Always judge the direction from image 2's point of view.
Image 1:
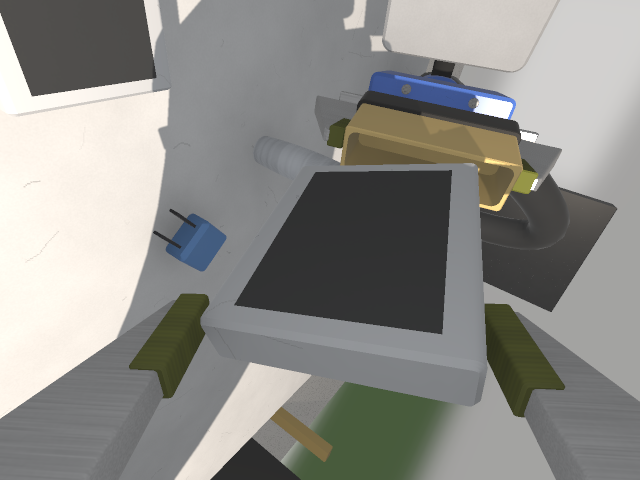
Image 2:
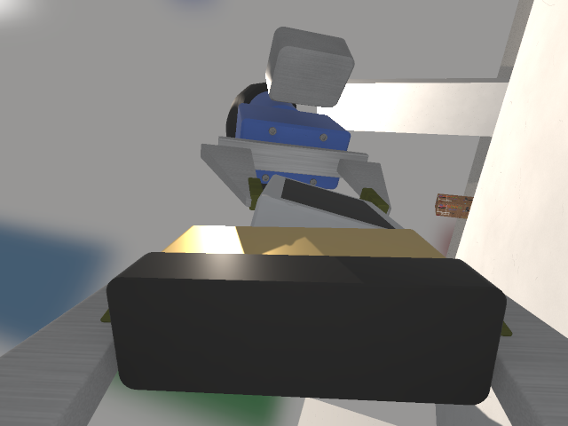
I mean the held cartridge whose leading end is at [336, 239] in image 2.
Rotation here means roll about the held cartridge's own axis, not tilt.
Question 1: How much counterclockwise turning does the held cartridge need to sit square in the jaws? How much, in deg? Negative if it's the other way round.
9
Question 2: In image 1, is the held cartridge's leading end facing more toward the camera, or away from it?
away
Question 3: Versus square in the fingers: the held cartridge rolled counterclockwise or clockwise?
clockwise
